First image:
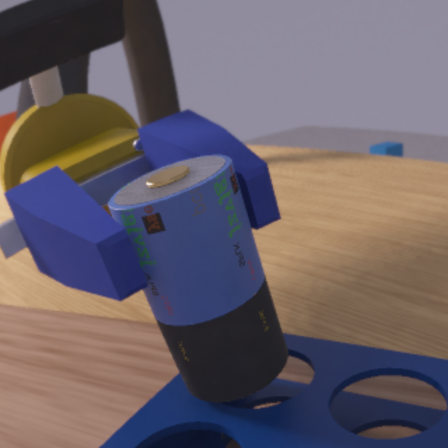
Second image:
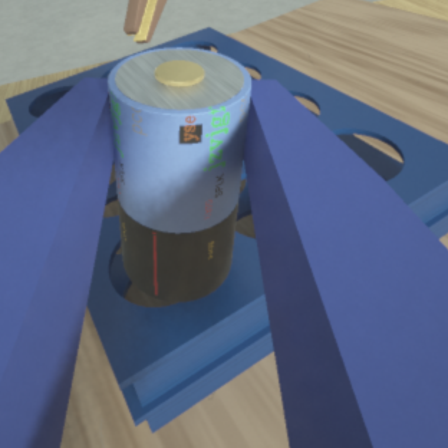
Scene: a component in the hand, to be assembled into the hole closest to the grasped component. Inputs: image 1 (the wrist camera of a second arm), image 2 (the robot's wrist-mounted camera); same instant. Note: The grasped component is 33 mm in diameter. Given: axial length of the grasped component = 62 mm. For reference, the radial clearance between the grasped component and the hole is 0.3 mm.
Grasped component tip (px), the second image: (177, 253)

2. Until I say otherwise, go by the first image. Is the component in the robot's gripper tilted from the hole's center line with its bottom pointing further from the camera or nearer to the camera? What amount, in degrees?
Further, 4°

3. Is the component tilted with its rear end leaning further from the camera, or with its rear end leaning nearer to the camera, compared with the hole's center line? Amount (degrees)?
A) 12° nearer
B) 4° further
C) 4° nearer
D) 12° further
C
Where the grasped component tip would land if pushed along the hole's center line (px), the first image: (239, 379)
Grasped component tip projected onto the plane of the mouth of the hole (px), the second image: (179, 264)
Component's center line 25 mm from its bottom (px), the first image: (210, 297)

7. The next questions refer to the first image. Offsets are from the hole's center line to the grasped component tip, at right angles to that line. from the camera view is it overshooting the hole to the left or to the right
to the left

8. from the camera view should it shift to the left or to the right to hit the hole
to the right
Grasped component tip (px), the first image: (236, 366)
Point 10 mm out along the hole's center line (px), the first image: (255, 347)
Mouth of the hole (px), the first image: (260, 375)

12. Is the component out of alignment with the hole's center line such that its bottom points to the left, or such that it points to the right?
Right

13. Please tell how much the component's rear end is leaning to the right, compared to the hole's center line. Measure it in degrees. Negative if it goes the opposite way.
-8
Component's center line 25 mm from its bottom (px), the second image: (177, 192)
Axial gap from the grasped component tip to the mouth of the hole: 5.0 mm
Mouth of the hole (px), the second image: (160, 258)
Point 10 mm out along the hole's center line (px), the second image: (154, 236)
